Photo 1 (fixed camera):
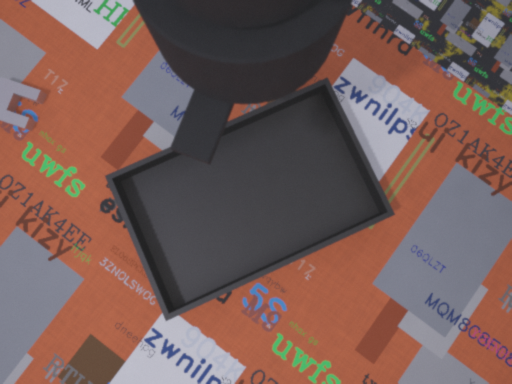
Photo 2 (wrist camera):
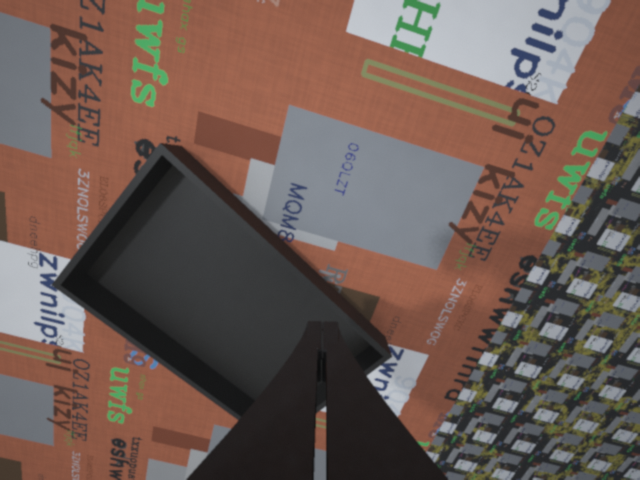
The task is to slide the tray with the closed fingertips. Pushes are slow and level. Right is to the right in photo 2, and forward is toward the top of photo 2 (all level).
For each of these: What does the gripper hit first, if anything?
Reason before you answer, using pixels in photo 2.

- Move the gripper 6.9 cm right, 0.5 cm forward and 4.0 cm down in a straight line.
Path of the gripper's tip: [322, 335] to [441, 284]
Height above the table: 6.1 cm to 2.1 cm
Nothing is in the way.
Answer: Nothing
